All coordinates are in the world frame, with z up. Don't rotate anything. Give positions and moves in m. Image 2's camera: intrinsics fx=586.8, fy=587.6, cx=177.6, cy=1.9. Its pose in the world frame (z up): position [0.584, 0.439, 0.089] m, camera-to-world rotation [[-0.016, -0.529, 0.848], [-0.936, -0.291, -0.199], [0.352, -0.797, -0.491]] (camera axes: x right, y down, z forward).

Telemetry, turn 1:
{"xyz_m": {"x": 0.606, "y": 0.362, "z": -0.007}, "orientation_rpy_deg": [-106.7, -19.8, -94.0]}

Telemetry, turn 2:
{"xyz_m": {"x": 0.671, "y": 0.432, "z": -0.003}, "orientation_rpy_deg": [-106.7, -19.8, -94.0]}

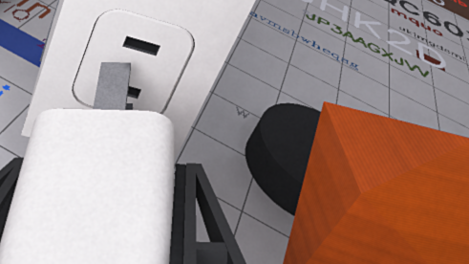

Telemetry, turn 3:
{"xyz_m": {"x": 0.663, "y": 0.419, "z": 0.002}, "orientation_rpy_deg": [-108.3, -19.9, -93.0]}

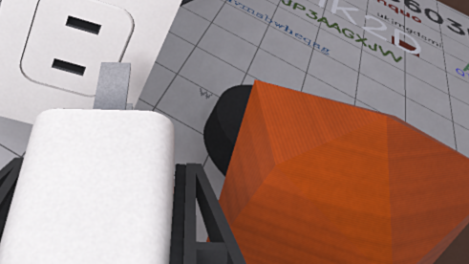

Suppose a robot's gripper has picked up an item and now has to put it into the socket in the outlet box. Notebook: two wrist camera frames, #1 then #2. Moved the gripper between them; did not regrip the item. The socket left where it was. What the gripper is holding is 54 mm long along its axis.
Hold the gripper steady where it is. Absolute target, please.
{"x": 0.663, "y": 0.419, "z": 0.002}
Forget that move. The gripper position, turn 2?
{"x": 0.671, "y": 0.432, "z": -0.003}
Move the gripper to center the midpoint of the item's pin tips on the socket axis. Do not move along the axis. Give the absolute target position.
{"x": 0.663, "y": 0.430, "z": 0.002}
